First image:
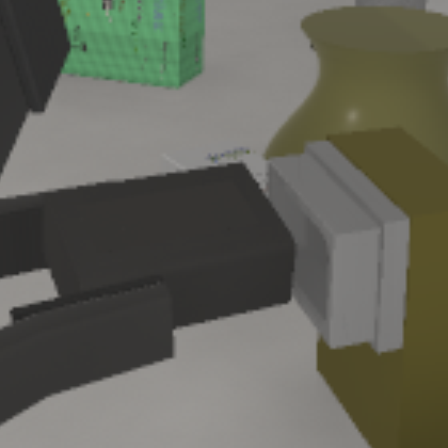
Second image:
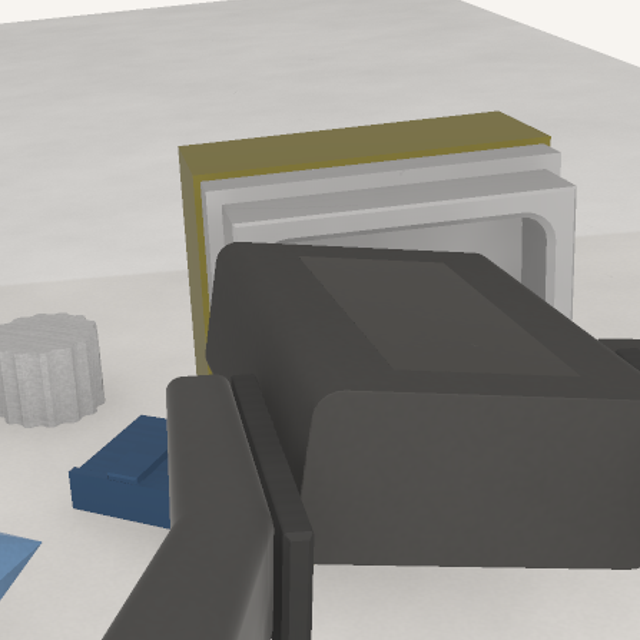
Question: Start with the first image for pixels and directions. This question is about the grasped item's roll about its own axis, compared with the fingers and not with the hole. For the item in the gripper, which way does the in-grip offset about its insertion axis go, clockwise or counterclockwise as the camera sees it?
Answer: clockwise

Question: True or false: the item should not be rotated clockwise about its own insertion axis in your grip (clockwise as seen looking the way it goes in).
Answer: True

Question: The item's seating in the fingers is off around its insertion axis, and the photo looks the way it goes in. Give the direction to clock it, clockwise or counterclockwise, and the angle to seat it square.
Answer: counterclockwise, 7.6°

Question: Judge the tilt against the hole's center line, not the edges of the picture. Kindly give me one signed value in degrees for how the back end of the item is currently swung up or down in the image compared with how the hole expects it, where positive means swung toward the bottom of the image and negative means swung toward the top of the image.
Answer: +2.1°

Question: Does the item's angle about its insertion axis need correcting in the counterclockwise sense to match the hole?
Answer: Yes.

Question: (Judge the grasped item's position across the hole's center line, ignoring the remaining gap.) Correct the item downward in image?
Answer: Yes

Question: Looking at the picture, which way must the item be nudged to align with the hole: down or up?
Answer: Down

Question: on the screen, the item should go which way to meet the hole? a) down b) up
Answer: a

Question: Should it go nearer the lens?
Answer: Yes

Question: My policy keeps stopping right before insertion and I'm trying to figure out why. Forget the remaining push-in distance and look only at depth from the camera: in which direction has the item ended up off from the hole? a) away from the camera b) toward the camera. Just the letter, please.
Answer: a

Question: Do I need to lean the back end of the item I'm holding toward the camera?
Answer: No.

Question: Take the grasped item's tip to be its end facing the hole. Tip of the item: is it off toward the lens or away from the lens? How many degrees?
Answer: Away from the lens, 2.3°
